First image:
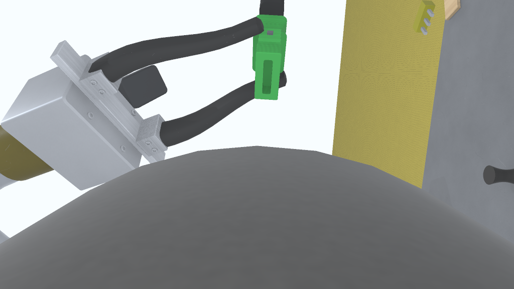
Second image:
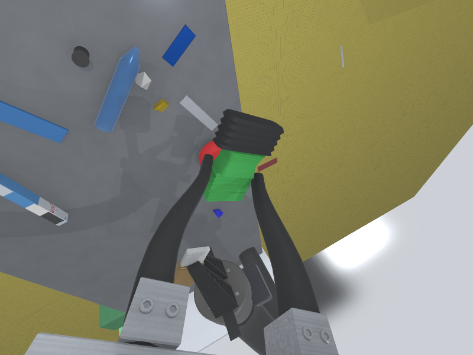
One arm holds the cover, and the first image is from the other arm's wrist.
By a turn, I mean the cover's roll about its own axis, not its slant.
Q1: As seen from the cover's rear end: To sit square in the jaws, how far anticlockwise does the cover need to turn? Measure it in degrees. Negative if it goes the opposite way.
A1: -25
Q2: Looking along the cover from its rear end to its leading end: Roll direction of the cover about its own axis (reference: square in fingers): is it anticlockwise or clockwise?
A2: anticlockwise
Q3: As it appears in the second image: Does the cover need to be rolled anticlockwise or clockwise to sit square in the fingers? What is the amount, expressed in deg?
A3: 25° clockwise
